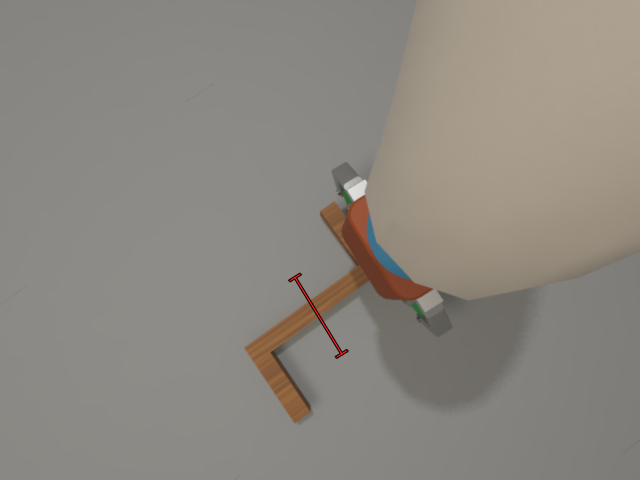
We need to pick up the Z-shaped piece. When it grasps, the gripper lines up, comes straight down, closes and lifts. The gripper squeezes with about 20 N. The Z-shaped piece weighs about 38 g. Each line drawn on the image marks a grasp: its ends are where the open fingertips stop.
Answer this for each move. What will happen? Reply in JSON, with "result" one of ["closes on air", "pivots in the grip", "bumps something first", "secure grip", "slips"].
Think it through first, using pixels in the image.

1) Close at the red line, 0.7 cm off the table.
Open fingertips: [295, 277] and [341, 353]
Way in: clear.
The fingers overlap it by 1.2 cm from their tips.
Width at the pads: 1.5 cm
Once gripped, the pads press on it head-on.
Weight: about 38 g
Center of mass: [315, 307], 0.1 cm horizontally from the middle of where it's gripped
The pads can hold that.
Answer: {"result": "secure grip"}
